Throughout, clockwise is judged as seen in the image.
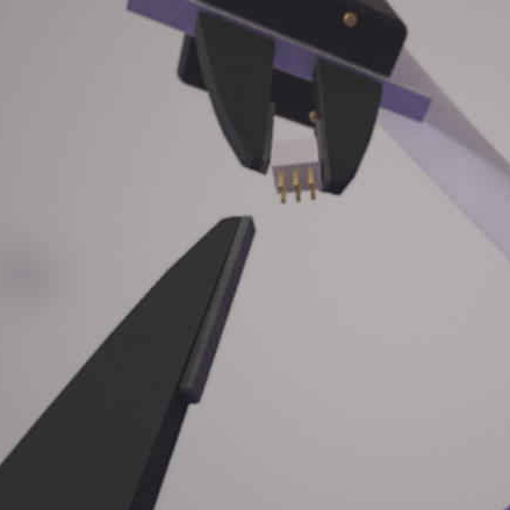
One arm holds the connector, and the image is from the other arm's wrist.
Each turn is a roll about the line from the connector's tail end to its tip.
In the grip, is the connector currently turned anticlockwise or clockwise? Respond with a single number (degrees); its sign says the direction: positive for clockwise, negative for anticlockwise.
-26.2
